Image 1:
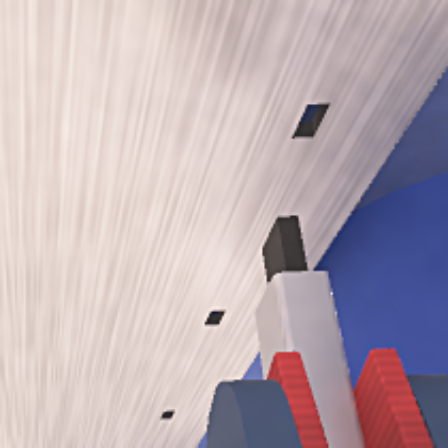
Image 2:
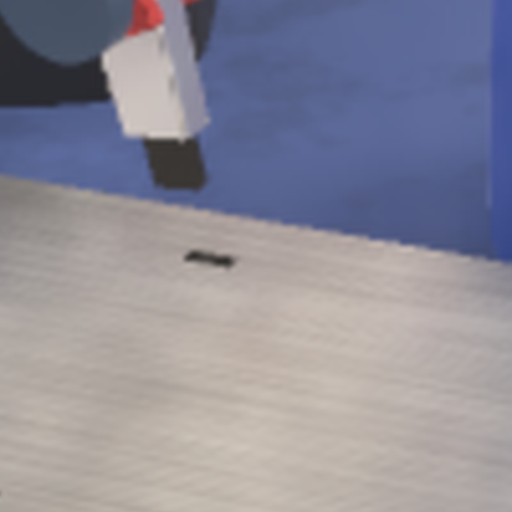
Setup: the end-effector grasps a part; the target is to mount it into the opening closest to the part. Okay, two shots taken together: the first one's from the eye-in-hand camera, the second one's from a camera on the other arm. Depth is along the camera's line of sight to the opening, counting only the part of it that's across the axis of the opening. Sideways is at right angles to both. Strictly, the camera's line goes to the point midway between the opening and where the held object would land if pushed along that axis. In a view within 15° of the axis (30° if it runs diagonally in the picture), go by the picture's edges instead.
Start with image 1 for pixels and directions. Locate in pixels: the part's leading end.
x=279, y=232

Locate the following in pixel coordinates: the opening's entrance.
x=310, y=121

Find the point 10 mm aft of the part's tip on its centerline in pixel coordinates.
x=295, y=325

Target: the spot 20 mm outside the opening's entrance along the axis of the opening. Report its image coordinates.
x=333, y=312

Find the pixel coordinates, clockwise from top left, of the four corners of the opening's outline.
x=307, y=104, x=330, y=103, x=313, y=137, x=291, y=138

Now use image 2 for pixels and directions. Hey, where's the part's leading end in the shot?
x=182, y=185

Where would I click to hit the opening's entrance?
x=210, y=259

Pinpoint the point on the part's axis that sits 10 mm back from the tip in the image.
x=159, y=98

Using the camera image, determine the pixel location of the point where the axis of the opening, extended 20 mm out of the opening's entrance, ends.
x=184, y=95

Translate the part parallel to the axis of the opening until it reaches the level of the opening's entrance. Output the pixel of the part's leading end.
x=197, y=276

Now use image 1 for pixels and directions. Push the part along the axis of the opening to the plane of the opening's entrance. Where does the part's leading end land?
x=268, y=126

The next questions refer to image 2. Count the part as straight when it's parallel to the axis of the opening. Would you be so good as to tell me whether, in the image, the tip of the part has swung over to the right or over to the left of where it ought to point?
It has swung 5° over to the right.

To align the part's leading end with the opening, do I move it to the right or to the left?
right

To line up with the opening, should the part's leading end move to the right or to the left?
right

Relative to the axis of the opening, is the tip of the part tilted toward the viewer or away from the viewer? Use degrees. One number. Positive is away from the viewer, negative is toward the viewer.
-5

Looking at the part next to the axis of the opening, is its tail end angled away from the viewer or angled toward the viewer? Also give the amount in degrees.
5° away

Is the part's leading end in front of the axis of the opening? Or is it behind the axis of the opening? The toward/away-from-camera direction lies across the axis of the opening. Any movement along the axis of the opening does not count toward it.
in front

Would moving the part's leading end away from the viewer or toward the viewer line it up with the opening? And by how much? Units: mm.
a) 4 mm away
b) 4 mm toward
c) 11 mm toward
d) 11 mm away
a
